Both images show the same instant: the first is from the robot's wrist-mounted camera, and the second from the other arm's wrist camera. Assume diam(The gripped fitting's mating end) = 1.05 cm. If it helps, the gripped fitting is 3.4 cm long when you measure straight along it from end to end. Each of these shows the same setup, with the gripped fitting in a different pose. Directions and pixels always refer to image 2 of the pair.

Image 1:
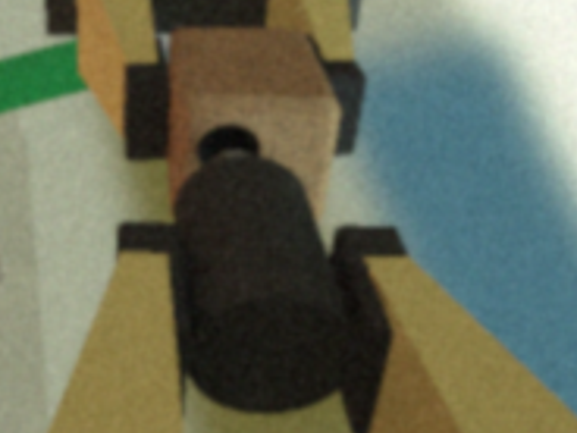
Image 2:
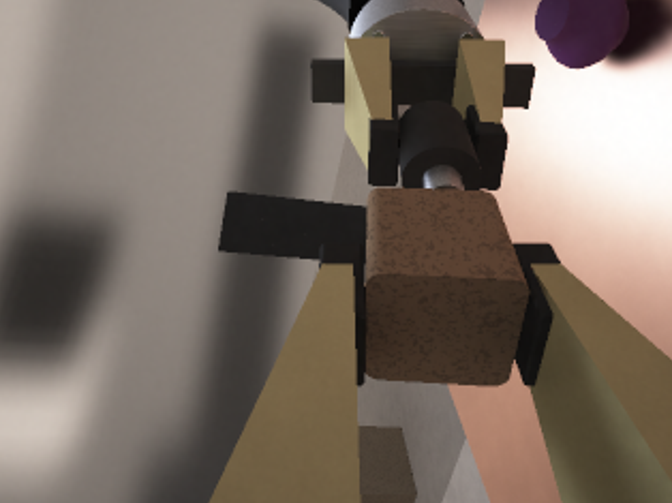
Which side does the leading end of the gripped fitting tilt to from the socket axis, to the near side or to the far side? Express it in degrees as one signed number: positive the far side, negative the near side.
0
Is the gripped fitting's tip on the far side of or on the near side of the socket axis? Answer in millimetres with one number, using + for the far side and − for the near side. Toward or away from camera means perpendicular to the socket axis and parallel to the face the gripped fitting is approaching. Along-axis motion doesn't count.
0
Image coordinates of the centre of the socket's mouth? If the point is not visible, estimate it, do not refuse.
(449, 217)

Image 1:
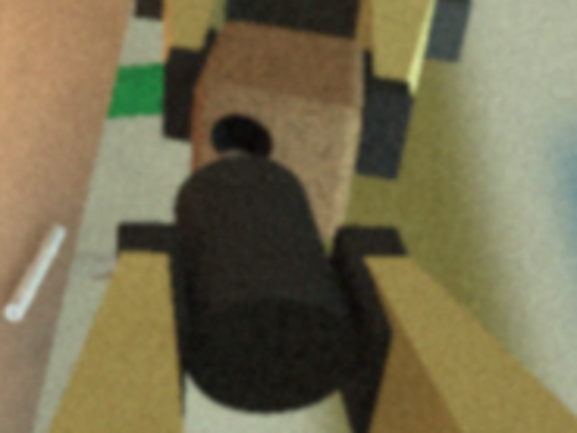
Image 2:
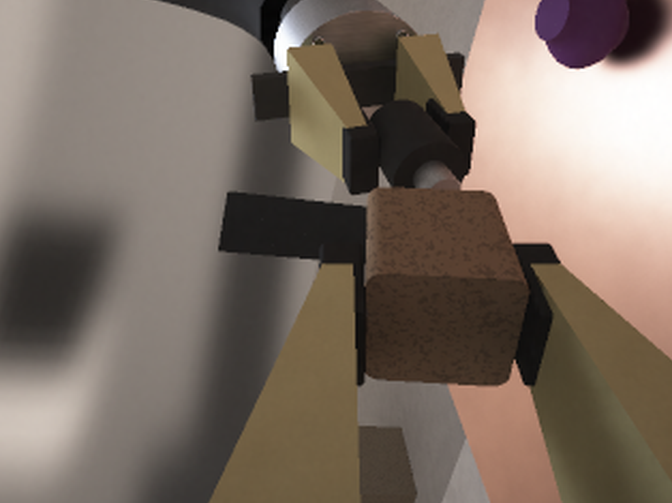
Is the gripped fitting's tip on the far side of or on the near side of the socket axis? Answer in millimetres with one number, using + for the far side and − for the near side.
0
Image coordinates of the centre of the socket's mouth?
(449, 217)

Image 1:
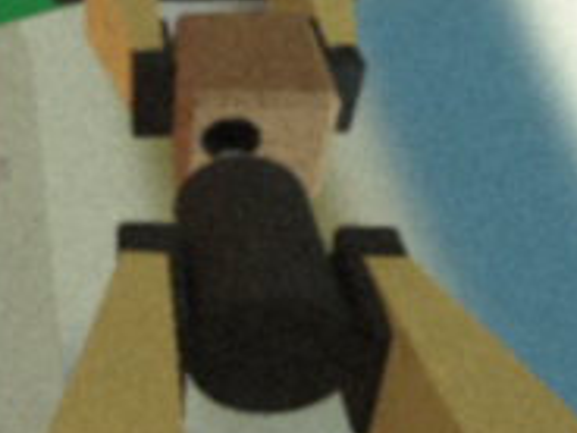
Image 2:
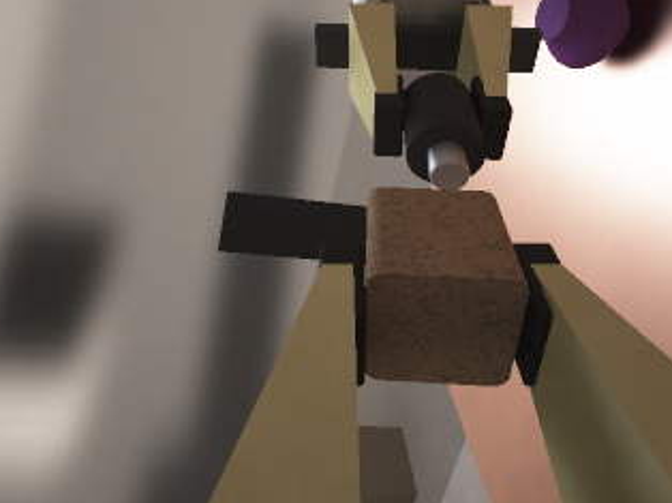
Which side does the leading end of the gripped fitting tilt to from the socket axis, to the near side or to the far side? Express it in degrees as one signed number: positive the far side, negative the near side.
8
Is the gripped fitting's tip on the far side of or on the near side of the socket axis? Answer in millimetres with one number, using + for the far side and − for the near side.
-3
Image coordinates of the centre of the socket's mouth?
(449, 217)

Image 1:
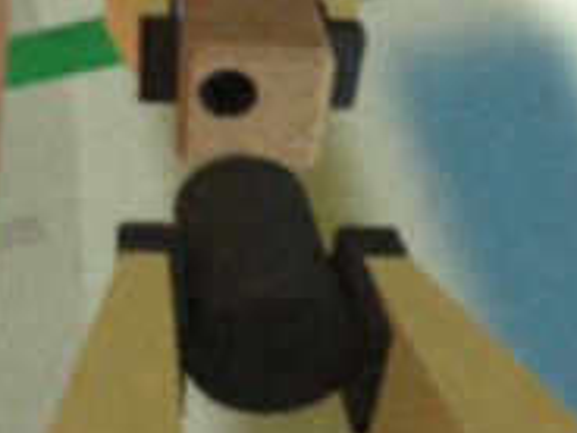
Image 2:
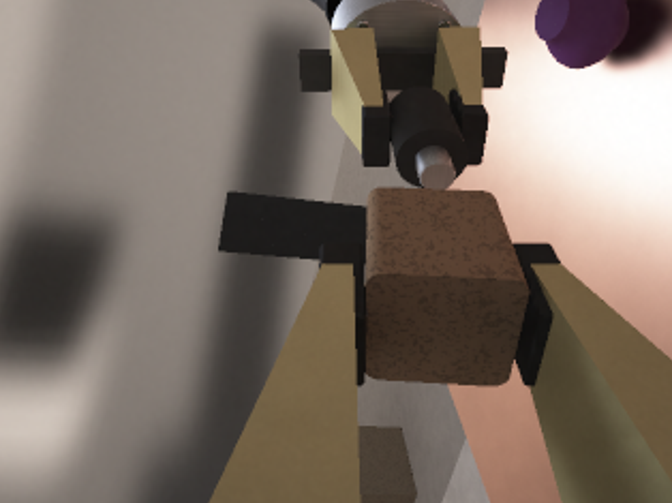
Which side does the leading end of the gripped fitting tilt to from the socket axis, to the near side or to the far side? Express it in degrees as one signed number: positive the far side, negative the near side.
3
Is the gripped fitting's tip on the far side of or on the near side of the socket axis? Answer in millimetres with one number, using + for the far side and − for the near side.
3
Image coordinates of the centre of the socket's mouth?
(449, 217)

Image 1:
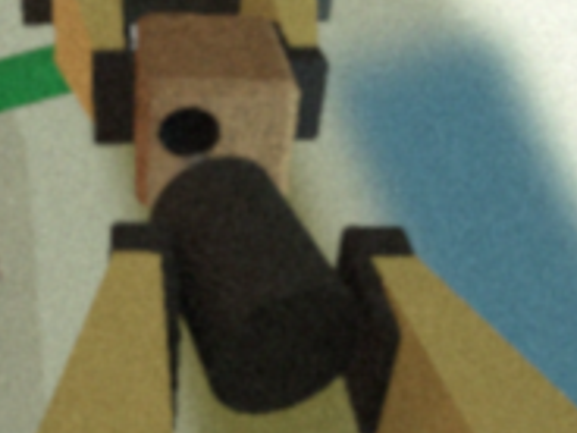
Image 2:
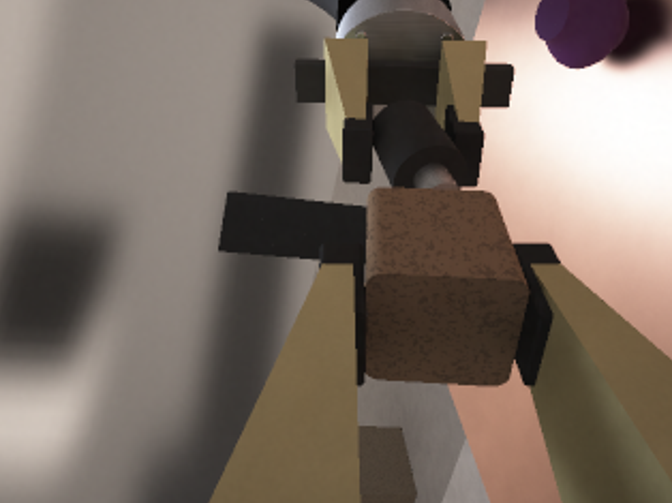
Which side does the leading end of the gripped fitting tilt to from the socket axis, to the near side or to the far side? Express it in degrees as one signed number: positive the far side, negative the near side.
5
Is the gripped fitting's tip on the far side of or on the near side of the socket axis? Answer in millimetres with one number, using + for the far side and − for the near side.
2
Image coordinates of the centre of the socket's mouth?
(449, 217)

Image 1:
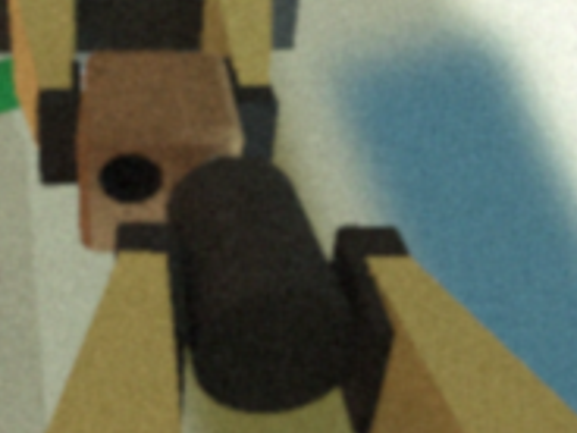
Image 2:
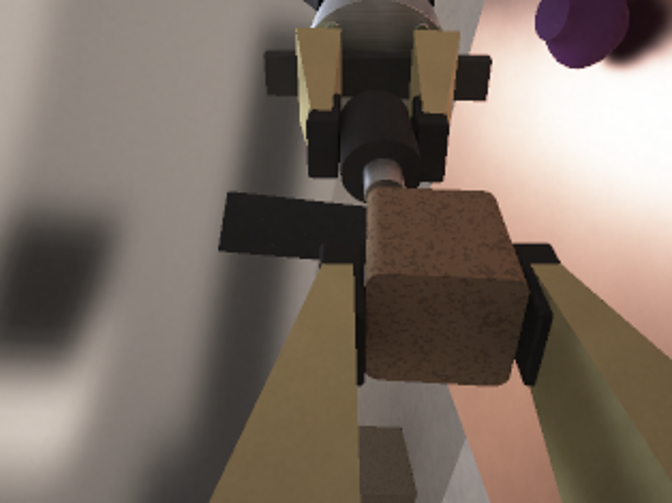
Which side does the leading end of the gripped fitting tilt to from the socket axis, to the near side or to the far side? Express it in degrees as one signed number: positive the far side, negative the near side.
3
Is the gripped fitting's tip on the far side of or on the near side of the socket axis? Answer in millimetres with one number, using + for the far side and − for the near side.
-6
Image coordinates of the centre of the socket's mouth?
(449, 217)
